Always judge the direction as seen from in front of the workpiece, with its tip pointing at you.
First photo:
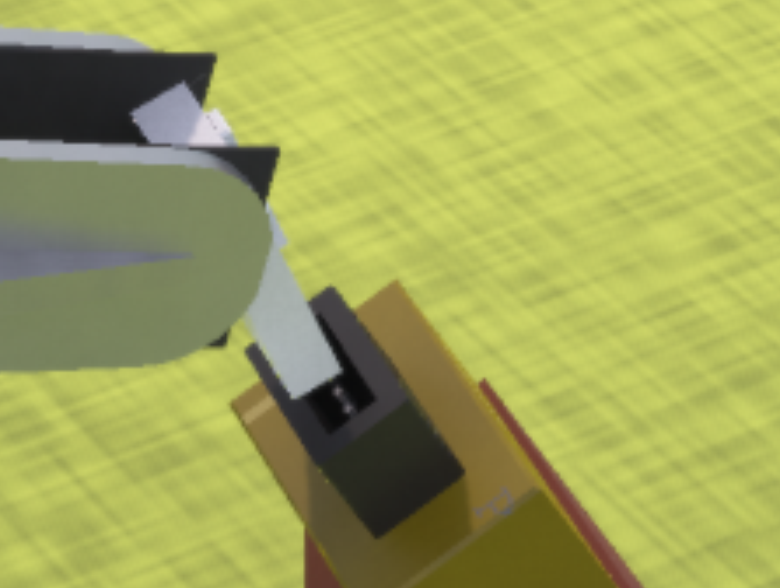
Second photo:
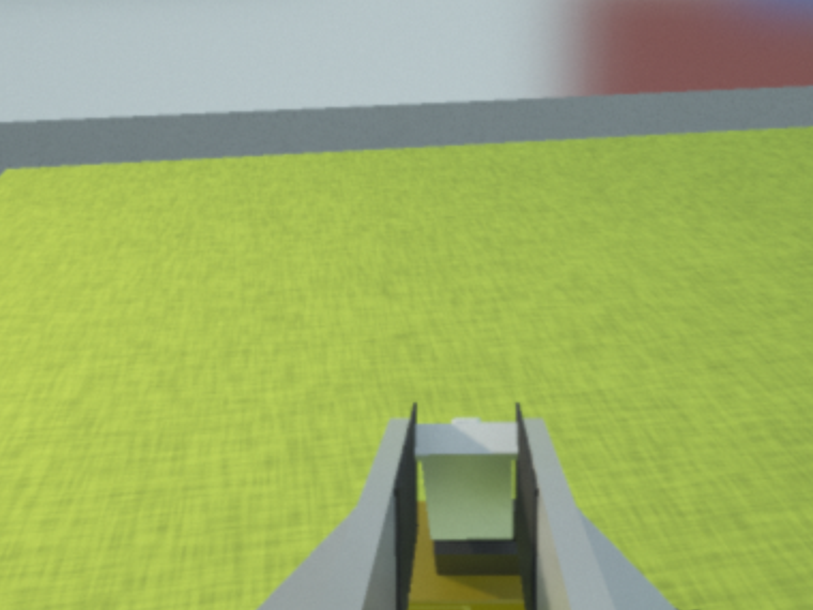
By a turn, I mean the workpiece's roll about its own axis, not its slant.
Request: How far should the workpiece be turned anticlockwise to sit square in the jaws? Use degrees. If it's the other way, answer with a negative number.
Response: 0

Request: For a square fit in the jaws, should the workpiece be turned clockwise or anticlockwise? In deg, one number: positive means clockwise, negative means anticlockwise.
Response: 0
